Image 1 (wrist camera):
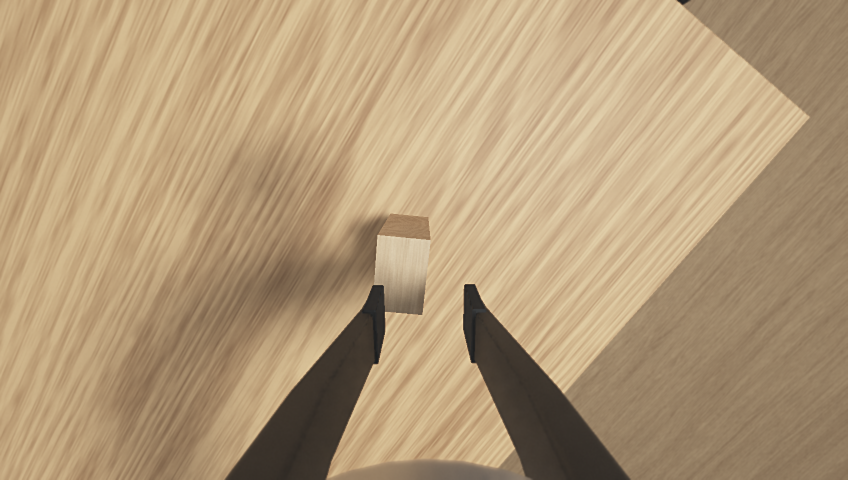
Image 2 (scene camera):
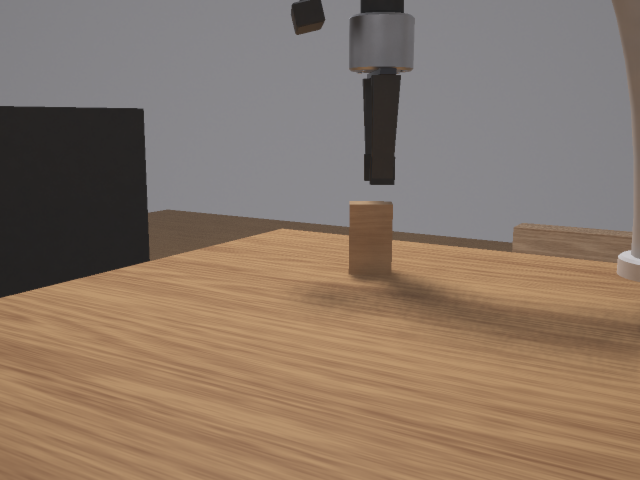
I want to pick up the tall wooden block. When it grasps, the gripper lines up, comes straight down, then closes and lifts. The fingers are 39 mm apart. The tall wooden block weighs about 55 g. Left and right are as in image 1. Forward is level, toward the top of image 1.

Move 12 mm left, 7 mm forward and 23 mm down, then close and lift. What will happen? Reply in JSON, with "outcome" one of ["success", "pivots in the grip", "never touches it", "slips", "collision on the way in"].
{"outcome": "success"}

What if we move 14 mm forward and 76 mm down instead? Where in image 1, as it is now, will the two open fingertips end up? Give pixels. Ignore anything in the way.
(396, 243) and (451, 242)

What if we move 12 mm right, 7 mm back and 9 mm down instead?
(409, 313) and (483, 312)

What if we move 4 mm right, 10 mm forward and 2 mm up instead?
(392, 290) and (472, 289)

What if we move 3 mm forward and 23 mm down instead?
(389, 285) and (458, 284)

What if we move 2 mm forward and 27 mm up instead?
(377, 330) and (471, 329)

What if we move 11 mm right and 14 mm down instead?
(408, 296) and (481, 296)

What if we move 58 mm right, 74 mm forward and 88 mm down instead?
(478, 156) and (533, 156)
